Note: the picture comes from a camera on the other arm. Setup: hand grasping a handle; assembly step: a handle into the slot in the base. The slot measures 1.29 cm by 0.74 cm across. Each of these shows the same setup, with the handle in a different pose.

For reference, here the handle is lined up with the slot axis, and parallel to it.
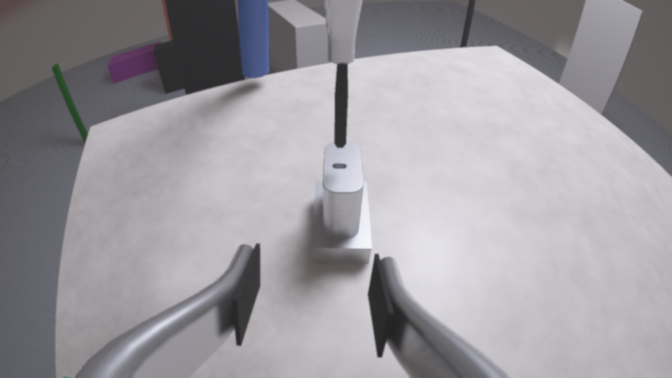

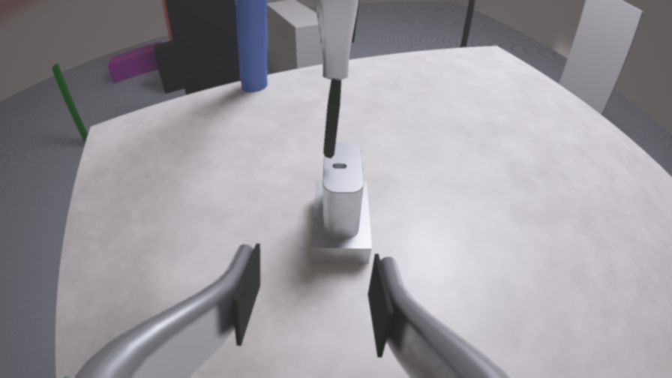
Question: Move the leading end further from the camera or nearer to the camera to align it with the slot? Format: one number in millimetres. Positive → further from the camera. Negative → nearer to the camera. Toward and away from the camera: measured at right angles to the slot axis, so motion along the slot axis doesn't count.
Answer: -0.1
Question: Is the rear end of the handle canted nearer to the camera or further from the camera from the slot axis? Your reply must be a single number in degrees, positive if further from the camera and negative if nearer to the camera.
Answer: -1
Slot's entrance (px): (339, 166)

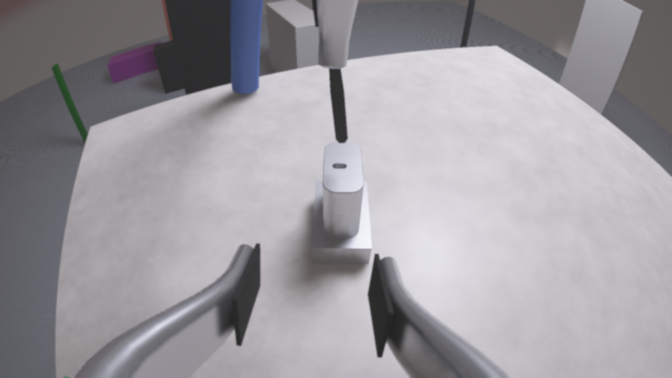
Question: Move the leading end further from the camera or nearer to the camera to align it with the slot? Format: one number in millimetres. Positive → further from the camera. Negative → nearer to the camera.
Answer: 0.0
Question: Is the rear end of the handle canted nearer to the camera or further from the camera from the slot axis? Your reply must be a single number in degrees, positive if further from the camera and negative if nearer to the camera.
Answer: -9
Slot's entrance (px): (339, 166)

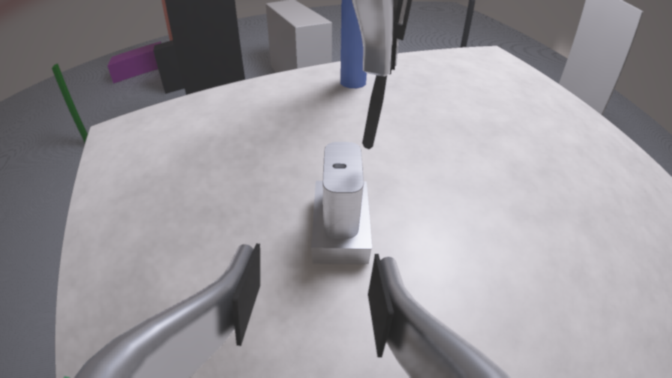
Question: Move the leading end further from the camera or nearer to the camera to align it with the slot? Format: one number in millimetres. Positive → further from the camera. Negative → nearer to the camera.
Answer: -2.0
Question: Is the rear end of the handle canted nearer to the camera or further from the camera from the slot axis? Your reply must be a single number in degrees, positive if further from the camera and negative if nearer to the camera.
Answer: -8
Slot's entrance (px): (339, 166)

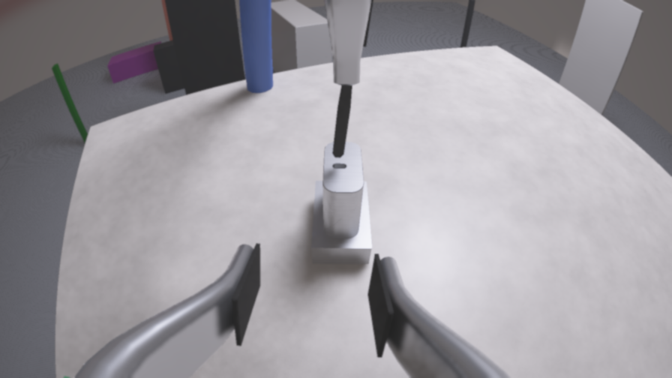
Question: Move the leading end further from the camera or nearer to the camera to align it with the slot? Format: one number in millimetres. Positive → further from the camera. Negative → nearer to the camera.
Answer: -0.7
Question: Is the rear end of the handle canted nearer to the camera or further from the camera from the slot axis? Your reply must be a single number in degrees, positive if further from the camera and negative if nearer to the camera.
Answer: -5
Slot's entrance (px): (339, 166)

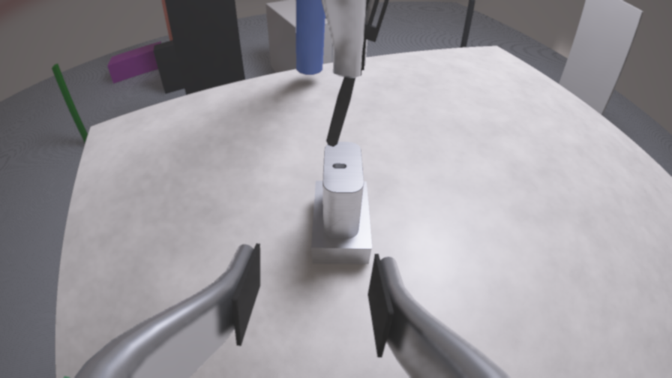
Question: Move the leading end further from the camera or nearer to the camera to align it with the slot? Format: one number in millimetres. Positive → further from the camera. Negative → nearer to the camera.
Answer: -0.7
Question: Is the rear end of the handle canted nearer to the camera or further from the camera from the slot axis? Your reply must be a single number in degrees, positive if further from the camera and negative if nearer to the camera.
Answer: -12
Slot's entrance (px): (339, 166)

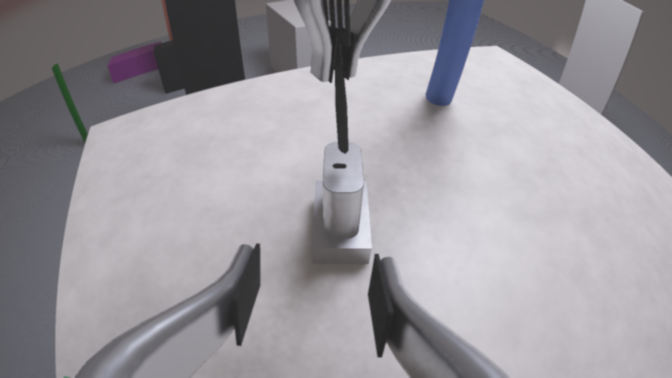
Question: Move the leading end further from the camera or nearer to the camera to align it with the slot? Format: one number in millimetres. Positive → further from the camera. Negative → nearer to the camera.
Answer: -0.3
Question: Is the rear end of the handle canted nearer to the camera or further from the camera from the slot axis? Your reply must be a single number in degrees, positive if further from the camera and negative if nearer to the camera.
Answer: -10
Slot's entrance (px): (339, 166)
